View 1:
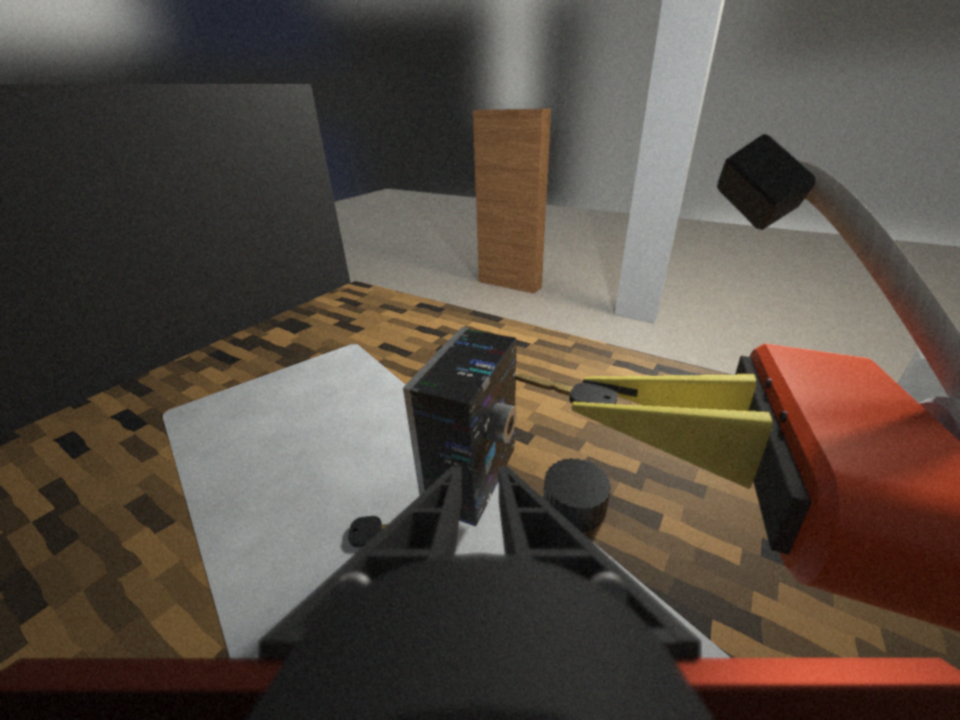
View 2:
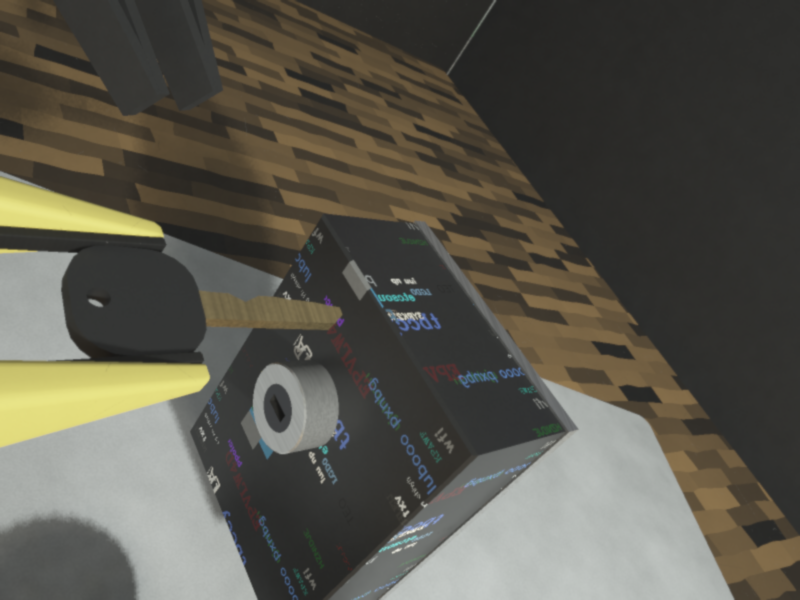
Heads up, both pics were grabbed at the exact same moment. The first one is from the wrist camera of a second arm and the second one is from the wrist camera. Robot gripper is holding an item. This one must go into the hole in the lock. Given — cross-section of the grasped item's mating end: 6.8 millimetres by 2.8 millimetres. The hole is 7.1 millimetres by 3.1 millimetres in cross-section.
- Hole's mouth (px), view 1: (510, 425)
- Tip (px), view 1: (515, 376)
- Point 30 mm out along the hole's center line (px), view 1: (557, 436)
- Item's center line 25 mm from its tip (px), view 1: (556, 387)
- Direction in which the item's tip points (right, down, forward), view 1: [-0.89, -0.22, 0.40]
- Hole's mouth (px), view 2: (277, 408)
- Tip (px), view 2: (337, 314)
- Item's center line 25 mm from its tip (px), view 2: (238, 309)
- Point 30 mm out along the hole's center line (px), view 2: (167, 424)
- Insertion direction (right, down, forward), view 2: [0.70, -0.01, 0.71]
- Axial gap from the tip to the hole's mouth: 2 mm
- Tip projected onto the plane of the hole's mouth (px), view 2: (345, 314)
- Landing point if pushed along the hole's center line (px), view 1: (511, 375)
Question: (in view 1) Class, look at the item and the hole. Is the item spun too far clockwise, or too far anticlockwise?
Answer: clockwise
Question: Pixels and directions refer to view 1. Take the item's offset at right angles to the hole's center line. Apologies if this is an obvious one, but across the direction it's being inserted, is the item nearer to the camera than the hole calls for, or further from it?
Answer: nearer
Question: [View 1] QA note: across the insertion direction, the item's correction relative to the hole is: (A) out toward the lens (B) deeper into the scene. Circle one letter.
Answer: B
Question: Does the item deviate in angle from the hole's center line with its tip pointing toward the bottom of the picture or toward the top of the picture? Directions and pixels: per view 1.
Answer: Up
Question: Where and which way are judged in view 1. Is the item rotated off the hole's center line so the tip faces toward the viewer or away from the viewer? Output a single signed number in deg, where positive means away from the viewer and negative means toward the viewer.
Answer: 3
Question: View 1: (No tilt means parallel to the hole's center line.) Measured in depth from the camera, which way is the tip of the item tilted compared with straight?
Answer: Away from the camera
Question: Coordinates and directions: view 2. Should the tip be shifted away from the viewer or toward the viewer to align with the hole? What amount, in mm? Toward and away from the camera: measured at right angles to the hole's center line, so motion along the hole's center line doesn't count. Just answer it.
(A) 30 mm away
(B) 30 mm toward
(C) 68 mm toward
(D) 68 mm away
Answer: A
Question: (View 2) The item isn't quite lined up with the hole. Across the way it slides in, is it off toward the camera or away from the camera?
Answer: toward
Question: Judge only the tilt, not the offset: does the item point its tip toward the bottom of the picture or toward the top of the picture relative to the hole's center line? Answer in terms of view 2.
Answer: Down
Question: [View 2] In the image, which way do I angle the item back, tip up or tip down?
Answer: Tip up
